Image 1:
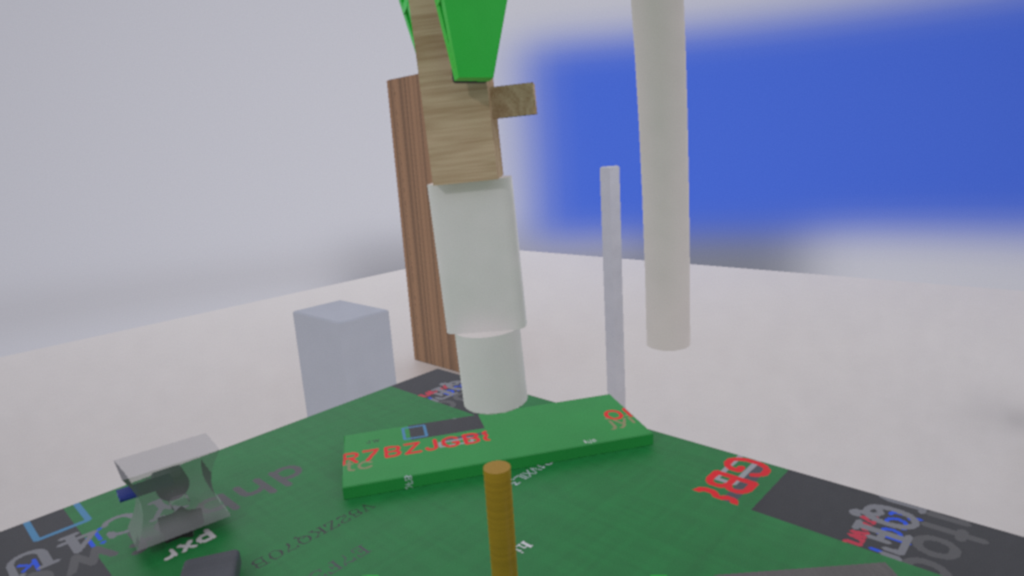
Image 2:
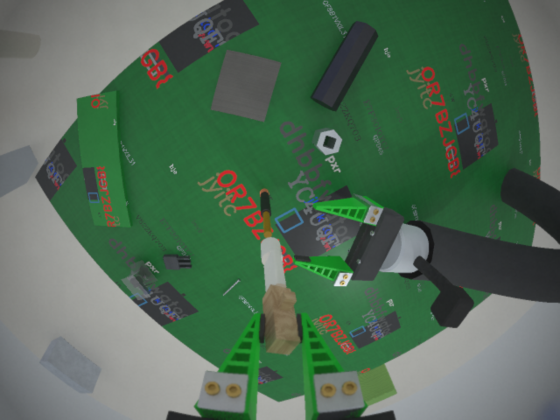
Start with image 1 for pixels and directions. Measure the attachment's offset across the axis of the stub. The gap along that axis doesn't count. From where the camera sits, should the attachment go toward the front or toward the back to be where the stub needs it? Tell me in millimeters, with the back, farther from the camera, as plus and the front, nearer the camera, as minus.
+1 mm

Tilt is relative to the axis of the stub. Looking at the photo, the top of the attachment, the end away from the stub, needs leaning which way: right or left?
right

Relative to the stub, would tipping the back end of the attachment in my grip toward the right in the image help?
Yes

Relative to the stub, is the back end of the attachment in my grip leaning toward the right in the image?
No

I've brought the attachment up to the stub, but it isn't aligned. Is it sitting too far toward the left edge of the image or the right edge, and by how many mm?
The right edge, 1 mm

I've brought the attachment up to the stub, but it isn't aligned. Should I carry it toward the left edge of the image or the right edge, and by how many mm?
The left edge, 1 mm
